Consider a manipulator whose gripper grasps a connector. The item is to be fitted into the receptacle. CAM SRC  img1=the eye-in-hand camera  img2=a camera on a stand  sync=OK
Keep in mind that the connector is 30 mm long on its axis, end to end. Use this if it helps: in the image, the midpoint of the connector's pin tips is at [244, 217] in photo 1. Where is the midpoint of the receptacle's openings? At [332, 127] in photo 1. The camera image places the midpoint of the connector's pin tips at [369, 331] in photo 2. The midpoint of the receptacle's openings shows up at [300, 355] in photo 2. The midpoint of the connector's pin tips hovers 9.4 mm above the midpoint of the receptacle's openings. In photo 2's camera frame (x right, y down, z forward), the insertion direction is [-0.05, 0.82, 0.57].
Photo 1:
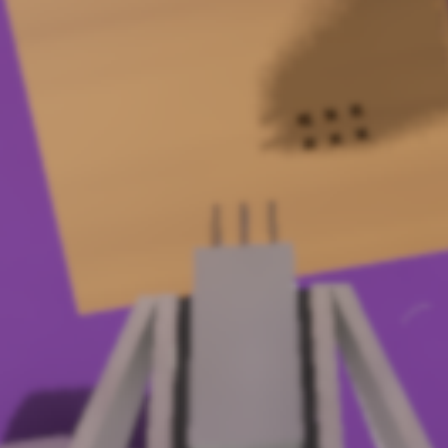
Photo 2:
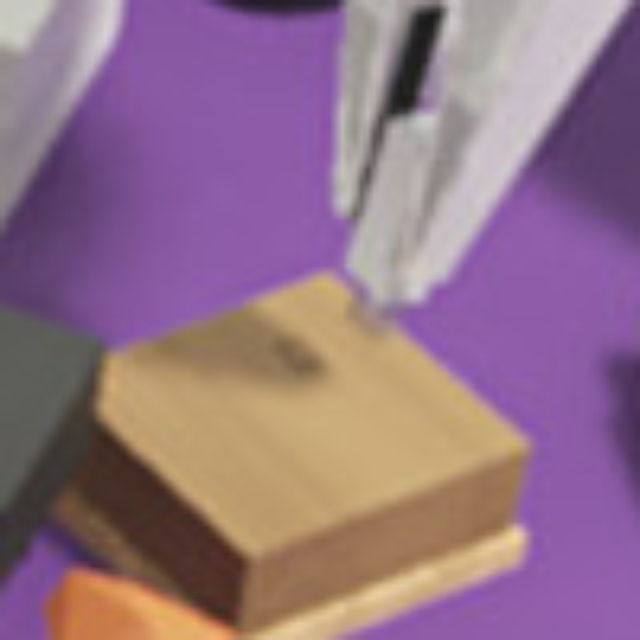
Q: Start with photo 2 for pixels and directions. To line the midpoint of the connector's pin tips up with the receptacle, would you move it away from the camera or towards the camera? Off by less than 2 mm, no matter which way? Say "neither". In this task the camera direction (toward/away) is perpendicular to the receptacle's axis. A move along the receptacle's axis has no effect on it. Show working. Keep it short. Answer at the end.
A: Photo 2: leading end at [369, 331], receptacle at [300, 355]
Photo 1: leading end at [244, 217], receptacle at [332, 127]
Let g be the gap along the axis, d the offset away from photo 2's camera, and s the offset to the right in photo 2
s ≈ 7.8 mm
In photo 2 it looks 4.6 mm out along the axis: 0.79 g + 0.61 d = 4.6
In photo 1 it looks -8.4 mm across the axis (right is positive): 0.79 d - 0.62 s = -8.4
Solving: g = 9.3 mm, d = -4.5 mm
So: away
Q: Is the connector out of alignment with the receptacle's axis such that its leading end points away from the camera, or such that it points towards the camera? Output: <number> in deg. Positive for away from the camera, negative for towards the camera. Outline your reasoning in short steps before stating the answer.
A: Leading end at [369, 331]
20 mm back along its center line: [409, 200]
If it were straight, that would be at [393, 205]
The difference has a component of 9.2 px away from the camera
At about 4.72 px/mm, that's 9.2 / 4.72 = 1.9 mm
Its tail end leans asin(1.9 / 20) = 5° that way, so its leading end points towards the camera
So: -5
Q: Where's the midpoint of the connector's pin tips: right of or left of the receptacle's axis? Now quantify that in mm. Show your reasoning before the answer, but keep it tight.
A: Leading end at [369, 331], receptacle at [300, 355]
Gap along the axis ≈ 9.4 mm
Pushed straight in, it lands at [357, 389]
Its miss has a component of 62.1 px right
Scale that way ≈ 7.97 px/mm
Offset = 62.1 / 7.97 = 7.8 mm
So: right, 7.8 mm
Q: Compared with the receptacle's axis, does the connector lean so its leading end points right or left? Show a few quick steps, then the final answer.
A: Leading end at [369, 331]
20 mm back along its center line: [409, 200]
If it were straight, that would be at [393, 205]
The difference has a component of 14.2 px right
At about 8.22 px/mm, that's 14.2 / 8.22 = 1.7 mm
Its tail end leans asin(1.7 / 20) = 5° that way, so its leading end points left
So: left
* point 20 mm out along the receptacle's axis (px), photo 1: [338, 246]
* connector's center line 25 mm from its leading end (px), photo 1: [247, 429]
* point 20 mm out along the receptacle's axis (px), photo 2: [324, 232]
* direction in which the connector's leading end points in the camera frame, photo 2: [-0.15, 0.85, 0.51]
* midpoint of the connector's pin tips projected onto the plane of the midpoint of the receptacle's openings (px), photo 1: [246, 163]
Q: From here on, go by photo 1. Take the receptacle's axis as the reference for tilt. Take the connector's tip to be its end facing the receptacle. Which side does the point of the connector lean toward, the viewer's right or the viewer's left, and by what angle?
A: The viewer's left, 2°
